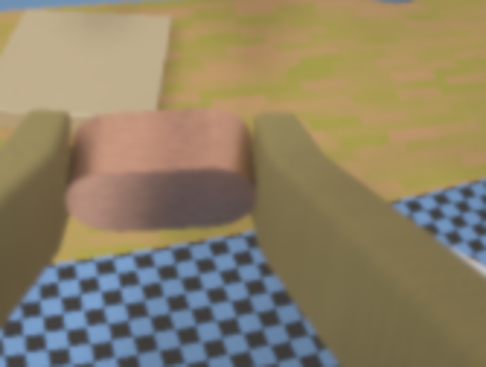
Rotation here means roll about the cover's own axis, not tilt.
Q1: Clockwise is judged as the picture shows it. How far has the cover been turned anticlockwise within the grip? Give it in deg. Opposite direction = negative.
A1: 7

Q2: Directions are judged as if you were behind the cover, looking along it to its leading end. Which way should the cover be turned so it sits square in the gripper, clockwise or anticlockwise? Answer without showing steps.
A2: Clockwise

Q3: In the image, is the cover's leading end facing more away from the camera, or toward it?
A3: Away
